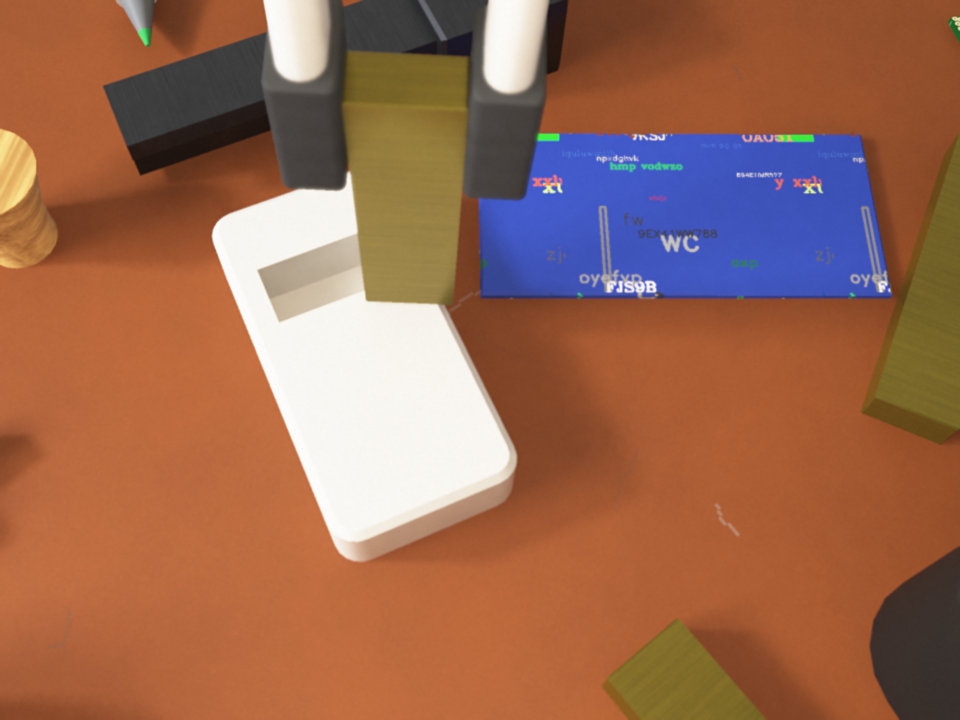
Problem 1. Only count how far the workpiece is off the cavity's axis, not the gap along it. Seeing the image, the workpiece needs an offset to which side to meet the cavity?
The left

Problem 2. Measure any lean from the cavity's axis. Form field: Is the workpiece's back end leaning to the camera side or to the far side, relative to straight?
The back end leans 6° to the camera side.

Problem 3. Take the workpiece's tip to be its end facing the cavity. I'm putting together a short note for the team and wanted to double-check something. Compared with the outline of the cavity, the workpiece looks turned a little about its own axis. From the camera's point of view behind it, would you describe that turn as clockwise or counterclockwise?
Clockwise

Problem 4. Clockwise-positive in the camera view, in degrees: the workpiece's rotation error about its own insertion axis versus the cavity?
25°

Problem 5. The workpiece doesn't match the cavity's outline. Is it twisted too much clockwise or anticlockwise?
clockwise

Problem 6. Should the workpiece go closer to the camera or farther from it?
Farther

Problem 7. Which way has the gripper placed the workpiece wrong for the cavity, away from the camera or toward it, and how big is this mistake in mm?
Toward the camera, 5.0 mm.
